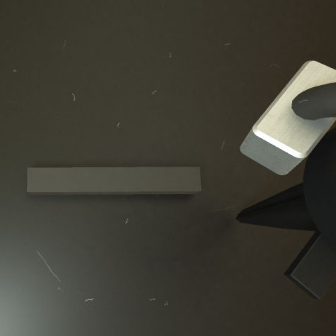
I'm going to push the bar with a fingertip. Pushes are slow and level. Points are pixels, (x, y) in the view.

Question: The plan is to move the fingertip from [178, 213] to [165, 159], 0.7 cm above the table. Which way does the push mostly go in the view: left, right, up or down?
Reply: up

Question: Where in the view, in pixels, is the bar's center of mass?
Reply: [112, 181]

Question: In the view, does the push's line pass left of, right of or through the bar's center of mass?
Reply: Right of it

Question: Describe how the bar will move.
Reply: It slides, and turns counterclockwise by about 25° (seen from above).
